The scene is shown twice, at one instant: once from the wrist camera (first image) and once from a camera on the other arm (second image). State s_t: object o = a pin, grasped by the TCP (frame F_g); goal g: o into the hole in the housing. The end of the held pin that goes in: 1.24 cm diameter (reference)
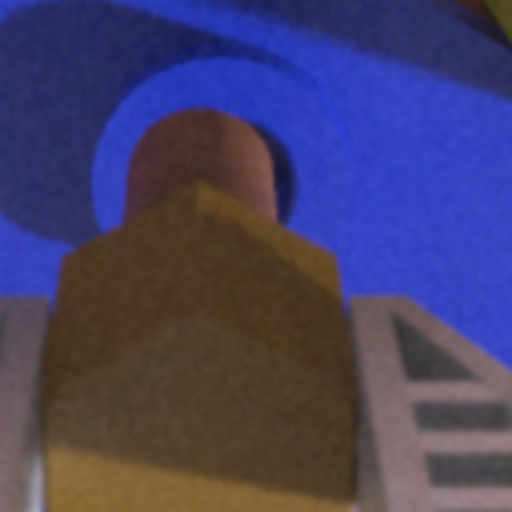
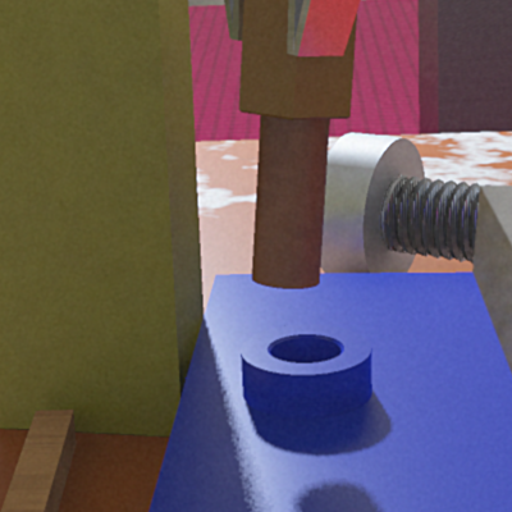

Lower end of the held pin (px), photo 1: (199, 176)
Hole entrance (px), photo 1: (221, 186)
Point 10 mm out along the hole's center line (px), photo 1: (218, 213)
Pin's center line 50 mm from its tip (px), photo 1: (199, 451)
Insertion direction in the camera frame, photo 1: [0.04, -0.28, 0.96]
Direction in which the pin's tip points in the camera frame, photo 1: [0.00, -0.39, 0.92]
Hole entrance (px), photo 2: (305, 348)
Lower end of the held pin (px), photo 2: (285, 280)
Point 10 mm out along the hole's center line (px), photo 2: (304, 297)
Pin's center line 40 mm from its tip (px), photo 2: (298, 59)
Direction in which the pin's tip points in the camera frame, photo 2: [-0.04, 0.98, 0.19]
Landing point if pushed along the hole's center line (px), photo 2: (288, 355)
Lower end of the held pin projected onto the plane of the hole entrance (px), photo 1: (206, 140)
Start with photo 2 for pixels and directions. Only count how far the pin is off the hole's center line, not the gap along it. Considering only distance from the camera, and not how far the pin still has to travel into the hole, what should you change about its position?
Move it farther from the camera
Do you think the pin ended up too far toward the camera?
Yes
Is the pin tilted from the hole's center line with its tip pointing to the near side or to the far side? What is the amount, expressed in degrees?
Near side, 5°
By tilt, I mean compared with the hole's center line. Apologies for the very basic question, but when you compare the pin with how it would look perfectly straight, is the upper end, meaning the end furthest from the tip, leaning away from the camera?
Yes
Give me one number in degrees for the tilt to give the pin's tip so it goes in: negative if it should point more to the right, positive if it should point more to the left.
-5°
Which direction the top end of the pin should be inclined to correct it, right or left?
It should be inclined to the left.
